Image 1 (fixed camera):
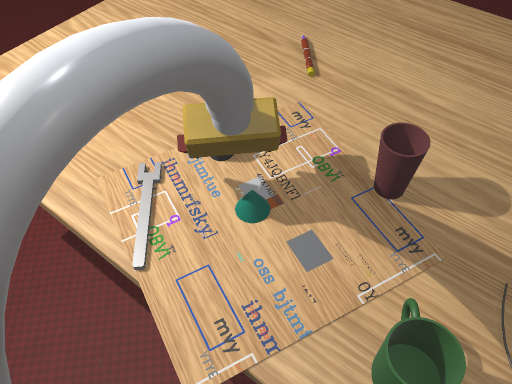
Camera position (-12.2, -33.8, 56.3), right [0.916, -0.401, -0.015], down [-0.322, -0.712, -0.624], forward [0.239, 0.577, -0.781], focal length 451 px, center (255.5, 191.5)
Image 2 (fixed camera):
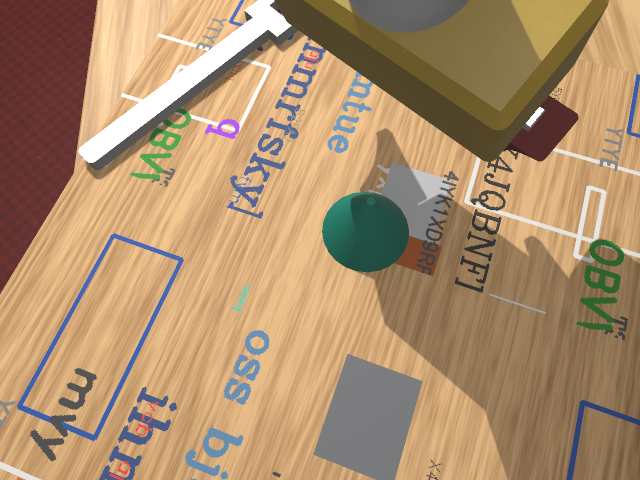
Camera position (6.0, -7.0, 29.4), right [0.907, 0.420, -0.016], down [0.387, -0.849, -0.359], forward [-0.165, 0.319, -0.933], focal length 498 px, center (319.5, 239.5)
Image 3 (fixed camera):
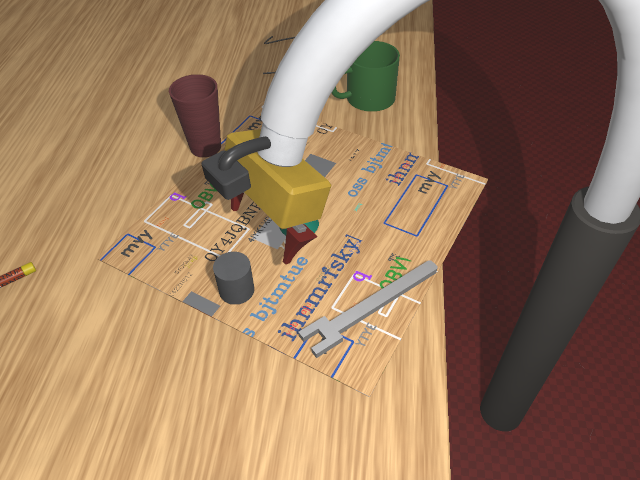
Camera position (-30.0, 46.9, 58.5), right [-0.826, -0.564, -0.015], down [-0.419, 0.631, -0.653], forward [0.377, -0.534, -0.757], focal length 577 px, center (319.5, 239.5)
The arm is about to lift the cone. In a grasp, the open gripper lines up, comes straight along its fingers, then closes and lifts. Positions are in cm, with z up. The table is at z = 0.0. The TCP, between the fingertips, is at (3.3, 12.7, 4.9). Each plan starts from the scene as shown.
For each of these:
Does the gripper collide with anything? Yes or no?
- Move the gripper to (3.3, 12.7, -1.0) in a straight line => Yes
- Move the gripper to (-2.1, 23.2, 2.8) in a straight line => Yes
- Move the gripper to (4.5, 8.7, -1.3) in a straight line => Yes
